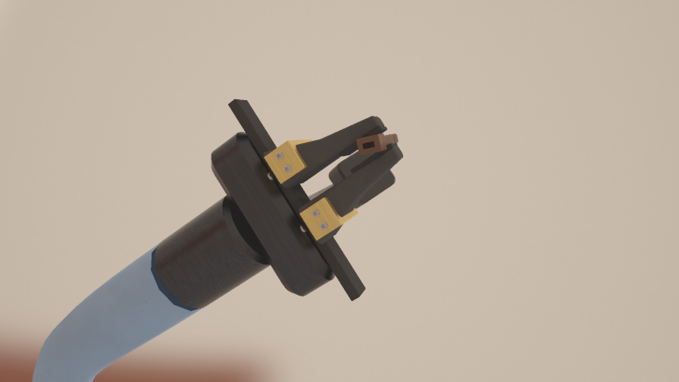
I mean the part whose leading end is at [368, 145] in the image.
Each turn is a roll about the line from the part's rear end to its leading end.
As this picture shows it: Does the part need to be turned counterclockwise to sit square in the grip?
Yes
